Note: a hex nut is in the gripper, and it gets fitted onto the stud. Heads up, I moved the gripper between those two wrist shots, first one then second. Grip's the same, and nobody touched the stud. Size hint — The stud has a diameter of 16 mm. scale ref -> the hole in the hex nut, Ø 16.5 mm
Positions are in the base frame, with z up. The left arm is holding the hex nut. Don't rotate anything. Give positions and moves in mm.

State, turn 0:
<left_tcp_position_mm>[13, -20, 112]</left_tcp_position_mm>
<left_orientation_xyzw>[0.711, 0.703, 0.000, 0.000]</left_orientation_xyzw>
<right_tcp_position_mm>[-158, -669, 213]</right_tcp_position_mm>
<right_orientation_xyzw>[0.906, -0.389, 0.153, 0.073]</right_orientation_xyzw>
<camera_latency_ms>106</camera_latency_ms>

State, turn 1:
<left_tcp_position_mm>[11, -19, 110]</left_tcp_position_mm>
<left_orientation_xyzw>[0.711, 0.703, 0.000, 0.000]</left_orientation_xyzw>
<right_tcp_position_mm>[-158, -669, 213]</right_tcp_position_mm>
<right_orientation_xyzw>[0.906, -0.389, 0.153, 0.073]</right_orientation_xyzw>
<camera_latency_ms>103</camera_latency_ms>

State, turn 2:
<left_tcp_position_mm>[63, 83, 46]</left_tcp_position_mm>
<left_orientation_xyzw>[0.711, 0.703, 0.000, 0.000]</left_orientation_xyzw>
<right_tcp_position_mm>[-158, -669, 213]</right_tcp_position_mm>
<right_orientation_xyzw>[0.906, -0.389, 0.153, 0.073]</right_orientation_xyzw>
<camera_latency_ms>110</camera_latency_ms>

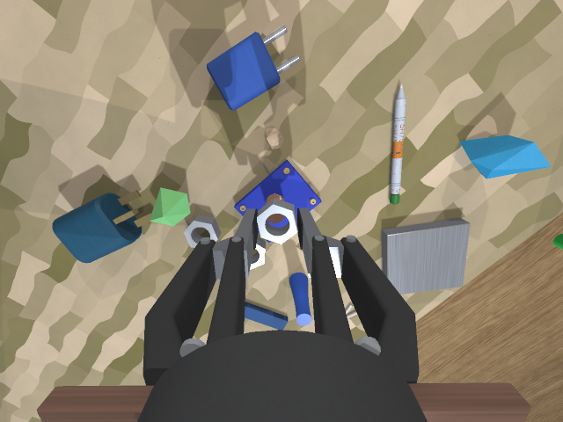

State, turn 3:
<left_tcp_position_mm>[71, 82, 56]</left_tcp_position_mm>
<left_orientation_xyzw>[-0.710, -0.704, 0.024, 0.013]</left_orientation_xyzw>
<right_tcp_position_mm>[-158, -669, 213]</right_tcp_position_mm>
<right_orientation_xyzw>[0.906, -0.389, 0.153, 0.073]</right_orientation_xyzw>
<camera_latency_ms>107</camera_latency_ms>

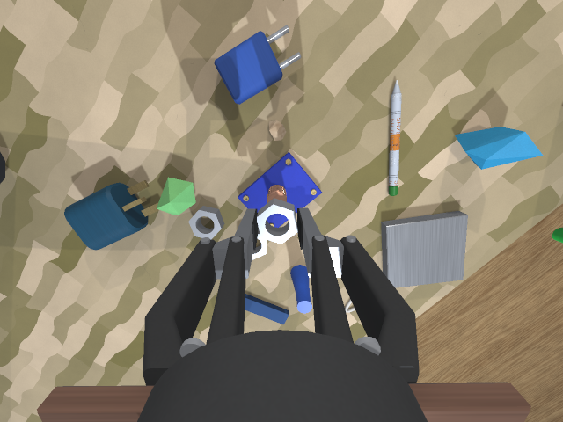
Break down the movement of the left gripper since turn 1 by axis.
[60, 101, -54]

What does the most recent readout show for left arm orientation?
[-0.710, -0.704, 0.024, 0.013]

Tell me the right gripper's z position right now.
213
